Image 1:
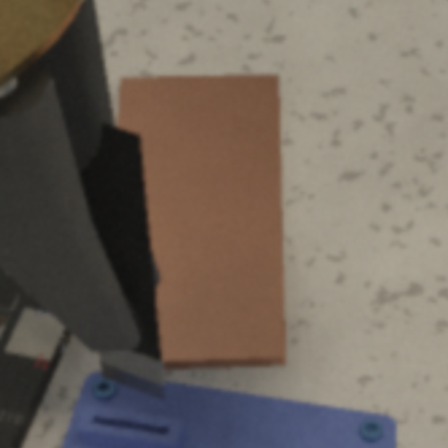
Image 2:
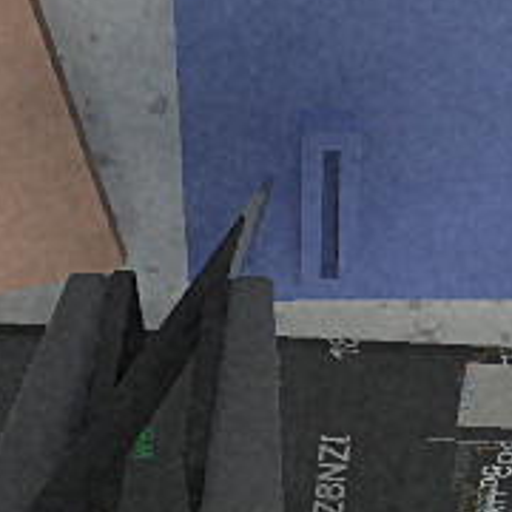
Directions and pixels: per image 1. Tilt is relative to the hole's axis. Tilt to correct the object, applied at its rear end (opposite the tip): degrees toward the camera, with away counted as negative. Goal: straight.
14.8°
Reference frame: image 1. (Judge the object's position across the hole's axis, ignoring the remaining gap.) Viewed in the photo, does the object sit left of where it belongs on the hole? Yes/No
No
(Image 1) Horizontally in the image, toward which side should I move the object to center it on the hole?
The left.
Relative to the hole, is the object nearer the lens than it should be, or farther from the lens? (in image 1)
Farther
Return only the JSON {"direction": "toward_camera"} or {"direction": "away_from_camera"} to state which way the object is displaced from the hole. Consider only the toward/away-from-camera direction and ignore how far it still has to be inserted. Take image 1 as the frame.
{"direction": "away_from_camera"}
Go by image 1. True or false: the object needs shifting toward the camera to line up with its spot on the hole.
True
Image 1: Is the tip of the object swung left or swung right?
It's swung left.
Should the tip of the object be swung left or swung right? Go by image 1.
It should be swung right.
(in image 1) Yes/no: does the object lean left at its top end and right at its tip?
no
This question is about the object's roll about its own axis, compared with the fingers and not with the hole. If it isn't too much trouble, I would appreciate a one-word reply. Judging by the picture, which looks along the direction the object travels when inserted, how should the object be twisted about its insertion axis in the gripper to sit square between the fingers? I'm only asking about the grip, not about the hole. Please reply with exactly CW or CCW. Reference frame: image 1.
CCW
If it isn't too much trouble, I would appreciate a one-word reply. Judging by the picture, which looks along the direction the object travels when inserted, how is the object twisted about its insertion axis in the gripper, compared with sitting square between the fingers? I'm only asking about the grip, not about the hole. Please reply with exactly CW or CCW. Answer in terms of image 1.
CW
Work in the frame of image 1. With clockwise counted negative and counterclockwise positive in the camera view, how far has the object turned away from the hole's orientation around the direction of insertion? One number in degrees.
-17.0°
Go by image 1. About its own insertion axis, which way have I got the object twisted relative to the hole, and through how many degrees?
Clockwise, through 17.0 degrees.
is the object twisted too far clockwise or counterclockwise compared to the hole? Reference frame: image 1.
clockwise
